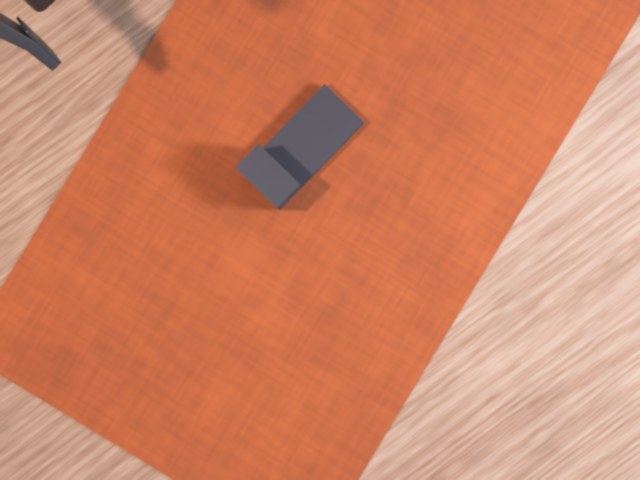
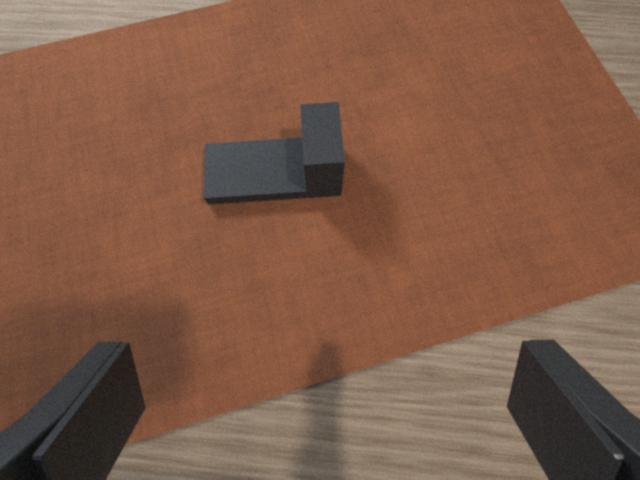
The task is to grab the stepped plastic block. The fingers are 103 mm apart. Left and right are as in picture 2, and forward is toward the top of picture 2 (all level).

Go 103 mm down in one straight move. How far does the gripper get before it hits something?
All the way
